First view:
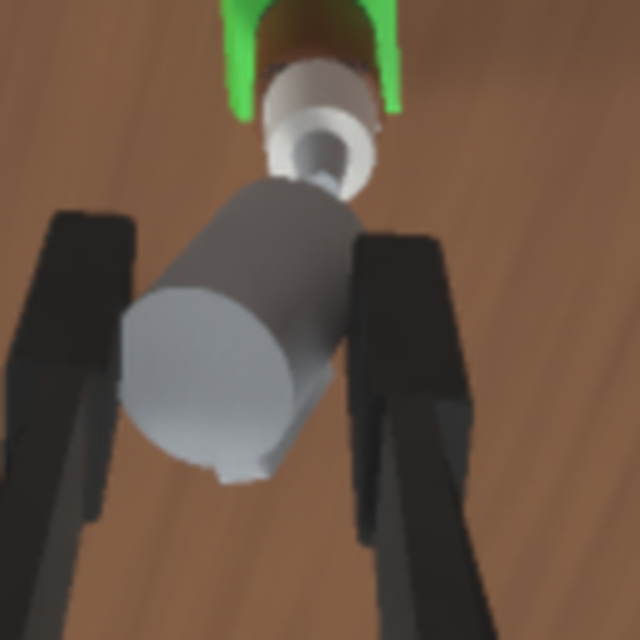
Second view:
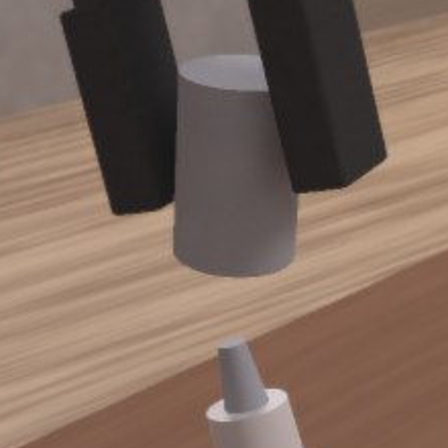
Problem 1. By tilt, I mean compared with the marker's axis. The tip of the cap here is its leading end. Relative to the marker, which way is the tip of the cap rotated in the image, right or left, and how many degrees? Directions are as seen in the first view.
Right, 18 degrees
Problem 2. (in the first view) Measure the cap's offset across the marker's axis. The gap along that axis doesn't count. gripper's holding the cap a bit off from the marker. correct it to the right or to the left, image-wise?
to the right
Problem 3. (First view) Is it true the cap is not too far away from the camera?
No
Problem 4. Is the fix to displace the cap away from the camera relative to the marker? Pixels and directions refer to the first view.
No
